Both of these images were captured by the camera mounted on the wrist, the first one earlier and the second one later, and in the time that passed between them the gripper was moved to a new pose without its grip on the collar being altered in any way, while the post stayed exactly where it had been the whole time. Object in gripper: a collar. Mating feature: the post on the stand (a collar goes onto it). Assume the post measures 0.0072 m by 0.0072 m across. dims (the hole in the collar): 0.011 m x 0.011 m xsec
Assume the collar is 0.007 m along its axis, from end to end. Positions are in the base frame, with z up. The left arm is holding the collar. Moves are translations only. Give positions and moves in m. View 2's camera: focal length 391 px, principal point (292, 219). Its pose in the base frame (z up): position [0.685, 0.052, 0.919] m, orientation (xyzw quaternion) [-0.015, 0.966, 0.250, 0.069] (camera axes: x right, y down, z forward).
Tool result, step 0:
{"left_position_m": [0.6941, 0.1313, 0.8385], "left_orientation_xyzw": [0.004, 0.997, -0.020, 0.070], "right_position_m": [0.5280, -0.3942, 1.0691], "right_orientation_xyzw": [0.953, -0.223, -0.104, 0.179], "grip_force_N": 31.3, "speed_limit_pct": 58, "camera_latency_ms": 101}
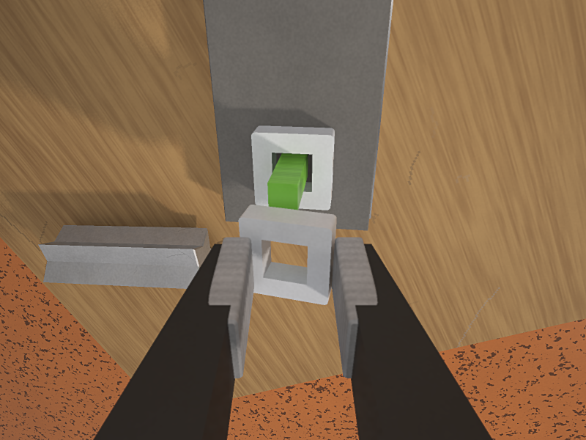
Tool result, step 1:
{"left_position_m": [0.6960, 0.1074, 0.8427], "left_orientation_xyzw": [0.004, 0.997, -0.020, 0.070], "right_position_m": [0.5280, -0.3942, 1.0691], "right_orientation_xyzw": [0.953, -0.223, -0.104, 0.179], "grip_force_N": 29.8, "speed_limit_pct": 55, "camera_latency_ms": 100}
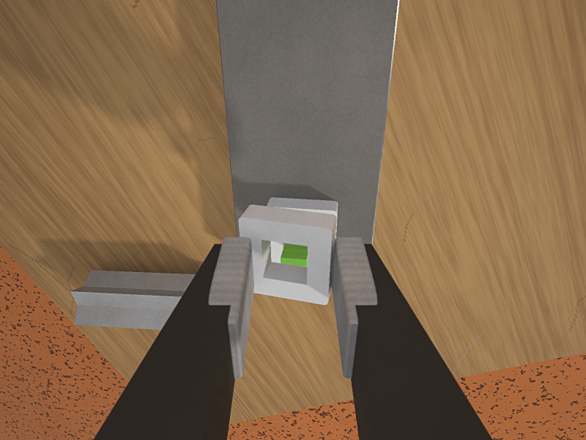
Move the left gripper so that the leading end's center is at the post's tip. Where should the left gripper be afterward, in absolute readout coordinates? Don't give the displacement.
[0.6964, 0.1184, 0.8371]

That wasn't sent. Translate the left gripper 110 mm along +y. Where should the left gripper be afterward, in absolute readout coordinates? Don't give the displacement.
[0.6960, 0.2174, 0.8427]

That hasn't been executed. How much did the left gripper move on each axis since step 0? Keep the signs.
[0.0019, -0.0239, 0.0042]

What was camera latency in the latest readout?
100 ms
